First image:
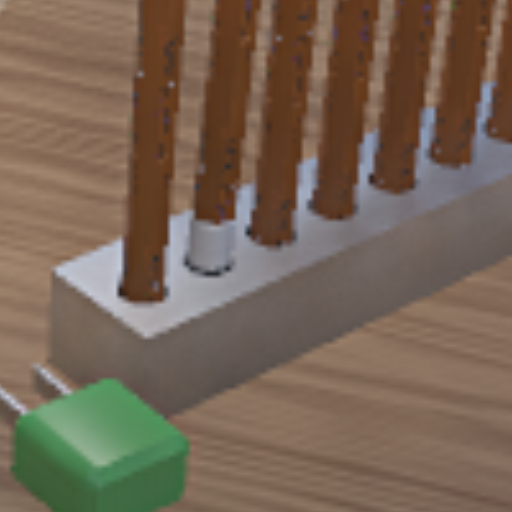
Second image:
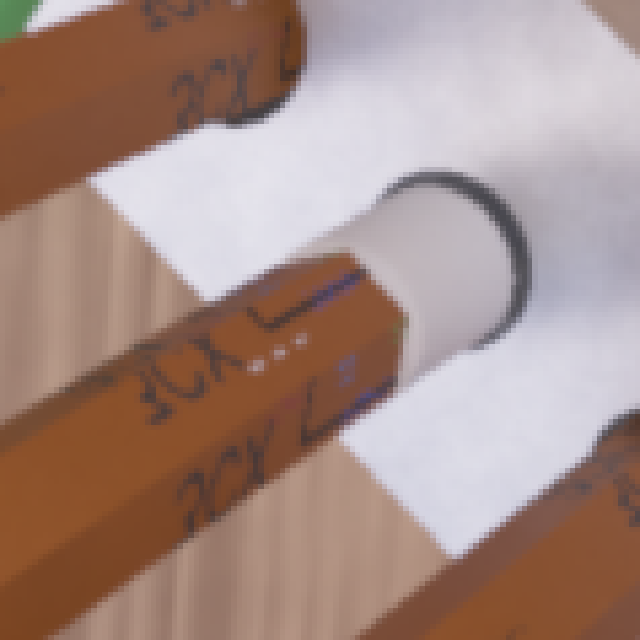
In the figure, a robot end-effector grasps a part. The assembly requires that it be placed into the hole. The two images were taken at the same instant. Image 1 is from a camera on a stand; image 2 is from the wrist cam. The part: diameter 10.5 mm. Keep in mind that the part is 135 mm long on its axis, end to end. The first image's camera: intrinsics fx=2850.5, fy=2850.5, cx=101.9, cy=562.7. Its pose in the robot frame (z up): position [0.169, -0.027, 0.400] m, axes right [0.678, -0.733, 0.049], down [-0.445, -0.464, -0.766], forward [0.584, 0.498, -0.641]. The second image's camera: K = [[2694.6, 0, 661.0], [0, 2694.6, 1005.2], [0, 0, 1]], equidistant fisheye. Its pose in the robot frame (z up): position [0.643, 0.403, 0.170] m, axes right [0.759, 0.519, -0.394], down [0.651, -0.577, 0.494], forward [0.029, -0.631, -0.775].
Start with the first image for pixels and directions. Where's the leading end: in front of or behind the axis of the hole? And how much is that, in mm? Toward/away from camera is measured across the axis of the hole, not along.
0 mm
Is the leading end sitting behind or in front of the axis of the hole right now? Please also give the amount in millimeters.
0 mm
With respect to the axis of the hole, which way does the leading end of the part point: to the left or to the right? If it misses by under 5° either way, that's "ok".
ok
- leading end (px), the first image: (207, 260)
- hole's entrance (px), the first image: (207, 261)
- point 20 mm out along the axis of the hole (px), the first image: (214, 189)
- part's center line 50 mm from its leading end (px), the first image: (229, 75)
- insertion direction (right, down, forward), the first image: [-0.05, 0.77, 0.64]
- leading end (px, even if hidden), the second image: (443, 262)
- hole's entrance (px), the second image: (445, 261)
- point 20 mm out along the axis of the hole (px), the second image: (280, 358)
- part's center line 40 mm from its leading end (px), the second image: (70, 498)
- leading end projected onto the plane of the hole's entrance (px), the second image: (445, 261)
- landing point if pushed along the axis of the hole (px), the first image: (207, 261)
